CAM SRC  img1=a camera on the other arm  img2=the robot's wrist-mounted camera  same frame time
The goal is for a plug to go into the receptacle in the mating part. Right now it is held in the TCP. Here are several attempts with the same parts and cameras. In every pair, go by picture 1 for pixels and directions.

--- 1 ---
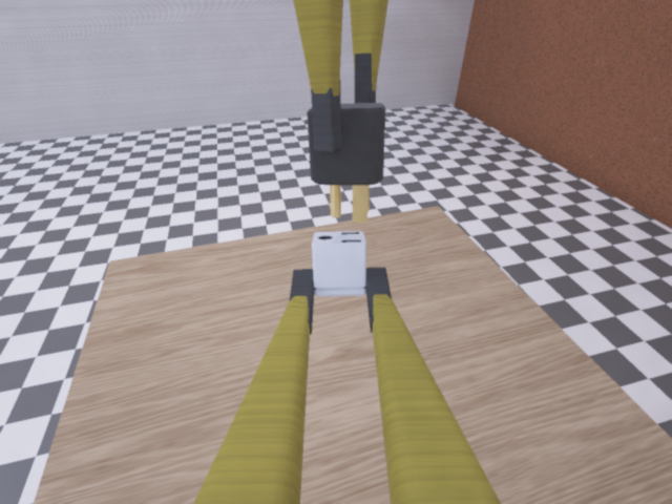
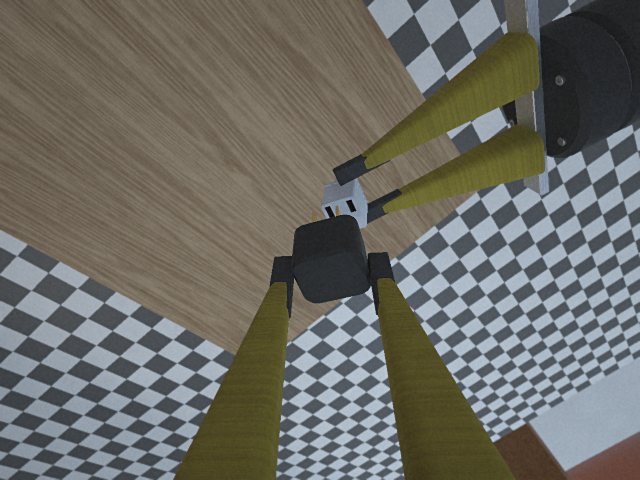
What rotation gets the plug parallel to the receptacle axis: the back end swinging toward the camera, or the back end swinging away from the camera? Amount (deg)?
away, 8.2 degrees

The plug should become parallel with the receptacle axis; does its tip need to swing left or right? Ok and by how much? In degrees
0.0 degrees

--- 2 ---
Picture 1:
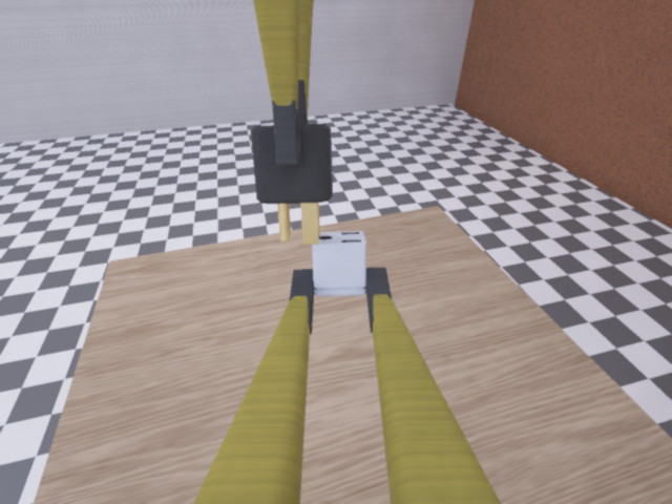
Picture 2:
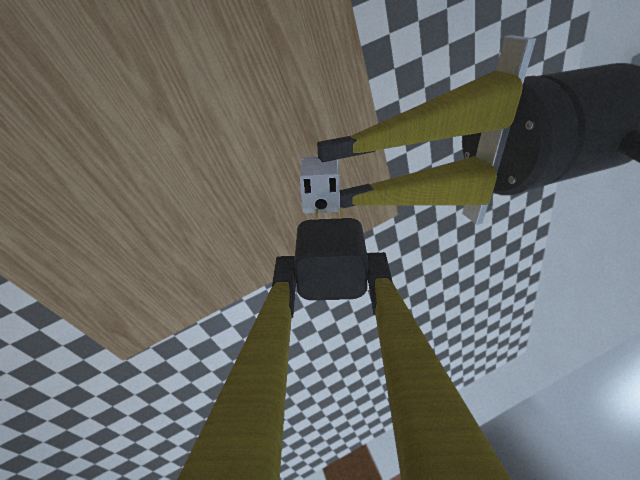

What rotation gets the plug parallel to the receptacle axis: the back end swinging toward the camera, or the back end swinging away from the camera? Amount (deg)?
0.0 degrees

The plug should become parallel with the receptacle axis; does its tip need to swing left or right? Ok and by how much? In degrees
0.0 degrees

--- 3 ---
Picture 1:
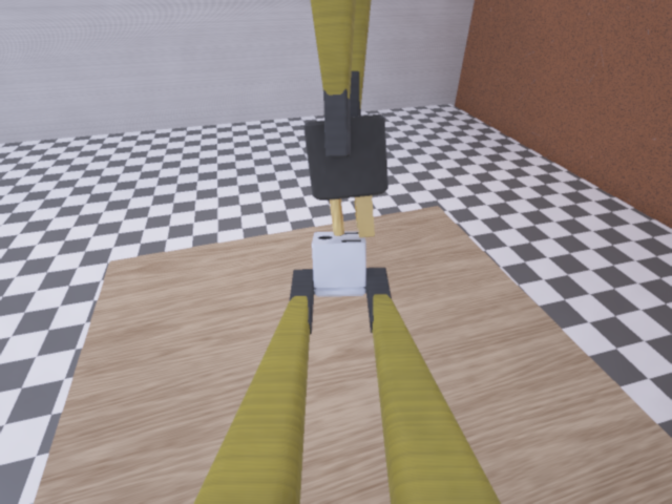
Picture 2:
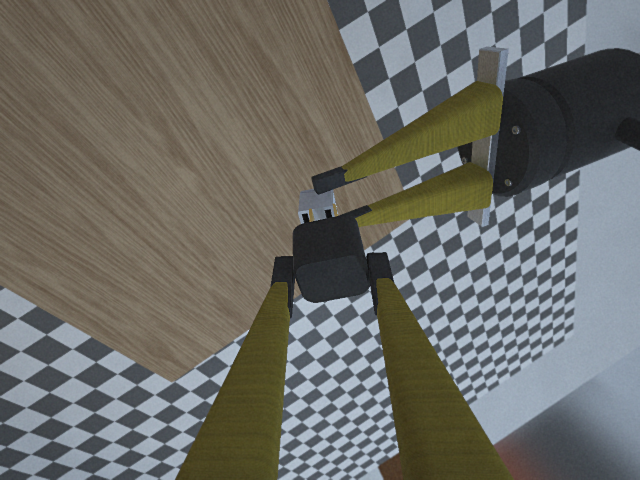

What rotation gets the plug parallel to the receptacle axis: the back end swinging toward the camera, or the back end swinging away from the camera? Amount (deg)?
away, 3.1 degrees

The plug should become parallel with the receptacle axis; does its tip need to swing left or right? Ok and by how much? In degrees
left, 4.3 degrees

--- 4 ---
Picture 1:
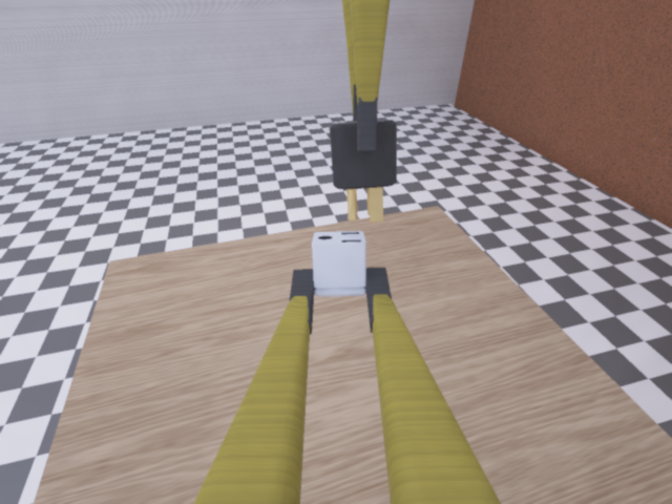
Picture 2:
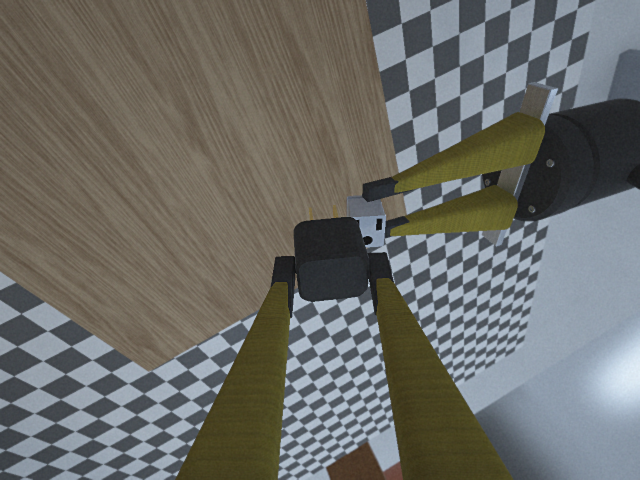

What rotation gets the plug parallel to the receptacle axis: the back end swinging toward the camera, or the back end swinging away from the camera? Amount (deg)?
away, 3.8 degrees

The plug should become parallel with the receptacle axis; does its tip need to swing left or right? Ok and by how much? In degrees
left, 2.1 degrees
